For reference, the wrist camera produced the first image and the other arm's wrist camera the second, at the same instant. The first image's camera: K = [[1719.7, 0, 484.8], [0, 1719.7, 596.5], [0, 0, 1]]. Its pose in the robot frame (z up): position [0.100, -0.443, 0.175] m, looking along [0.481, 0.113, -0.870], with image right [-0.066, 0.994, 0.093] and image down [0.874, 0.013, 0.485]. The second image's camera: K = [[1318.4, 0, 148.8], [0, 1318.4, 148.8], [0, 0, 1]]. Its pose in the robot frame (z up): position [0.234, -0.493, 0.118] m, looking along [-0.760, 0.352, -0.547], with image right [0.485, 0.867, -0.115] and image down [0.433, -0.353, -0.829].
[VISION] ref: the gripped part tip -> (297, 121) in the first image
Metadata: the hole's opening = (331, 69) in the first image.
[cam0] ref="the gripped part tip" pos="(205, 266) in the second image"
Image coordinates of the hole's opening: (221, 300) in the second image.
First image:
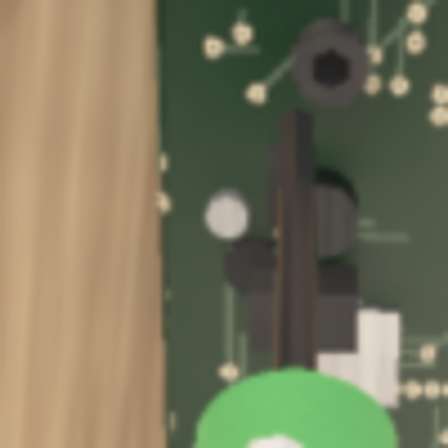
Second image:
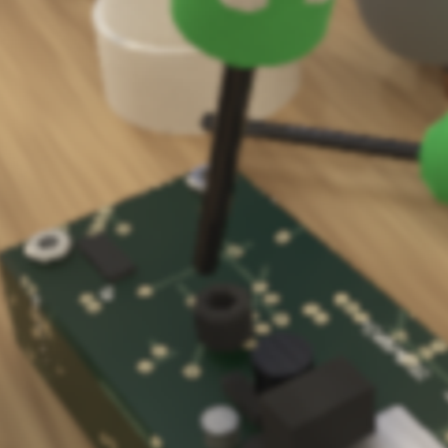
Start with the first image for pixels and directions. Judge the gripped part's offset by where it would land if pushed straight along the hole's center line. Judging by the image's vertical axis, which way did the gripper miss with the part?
Down

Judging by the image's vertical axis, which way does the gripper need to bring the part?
Up

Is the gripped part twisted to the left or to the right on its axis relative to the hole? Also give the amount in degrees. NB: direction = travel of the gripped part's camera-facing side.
Hard to tell from this view: probably between 25 deg left and 4 deg right. A closer look or another angle would help.

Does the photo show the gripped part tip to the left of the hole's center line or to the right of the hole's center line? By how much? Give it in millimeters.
left, 3.0 mm

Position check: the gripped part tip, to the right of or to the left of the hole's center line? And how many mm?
left, 3.0 mm

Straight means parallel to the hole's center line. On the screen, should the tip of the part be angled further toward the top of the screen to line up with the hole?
No

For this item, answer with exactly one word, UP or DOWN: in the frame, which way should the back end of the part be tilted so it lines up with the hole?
UP
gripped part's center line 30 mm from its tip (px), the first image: (297, 361)
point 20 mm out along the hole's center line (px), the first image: (335, 126)
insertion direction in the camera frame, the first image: [-0.09, -0.48, 0.87]
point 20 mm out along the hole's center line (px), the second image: (205, 153)
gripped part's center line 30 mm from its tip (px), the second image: (237, 77)
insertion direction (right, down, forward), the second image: [0.12, 0.83, 0.55]
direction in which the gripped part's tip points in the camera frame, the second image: [-0.06, 0.63, 0.77]
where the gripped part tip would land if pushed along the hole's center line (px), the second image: (212, 322)
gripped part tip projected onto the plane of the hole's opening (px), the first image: (297, 99)
